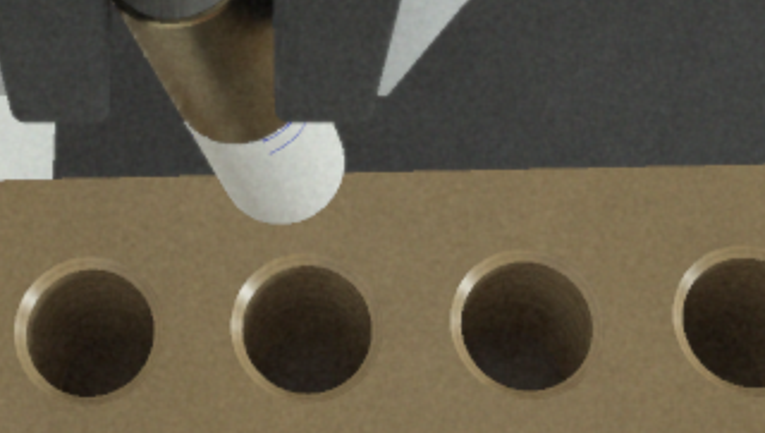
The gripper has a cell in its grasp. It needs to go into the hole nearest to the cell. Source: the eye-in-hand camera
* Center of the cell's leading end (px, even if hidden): [283, 165]
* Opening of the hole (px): [306, 326]
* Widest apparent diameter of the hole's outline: 131 px
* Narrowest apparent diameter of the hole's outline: 128 px
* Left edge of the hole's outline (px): [241, 327]
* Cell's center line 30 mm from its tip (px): [216, 32]
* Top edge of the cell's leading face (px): [282, 110]
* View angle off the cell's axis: 21 degrees
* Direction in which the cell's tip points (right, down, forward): [0.20, 0.41, 0.89]
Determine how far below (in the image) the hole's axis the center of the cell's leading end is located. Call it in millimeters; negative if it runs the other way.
-7
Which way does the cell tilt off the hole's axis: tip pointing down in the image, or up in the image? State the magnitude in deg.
Down, 1 degree
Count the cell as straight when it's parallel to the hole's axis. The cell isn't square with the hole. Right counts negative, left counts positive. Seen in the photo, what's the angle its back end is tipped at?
8°
